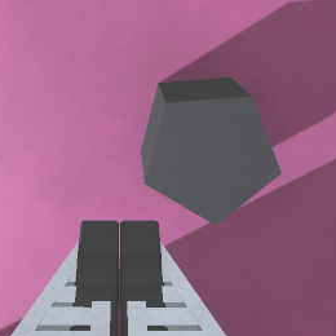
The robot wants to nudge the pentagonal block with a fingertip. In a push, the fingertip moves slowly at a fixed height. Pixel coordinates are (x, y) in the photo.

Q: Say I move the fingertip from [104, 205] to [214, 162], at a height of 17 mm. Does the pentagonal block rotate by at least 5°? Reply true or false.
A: true
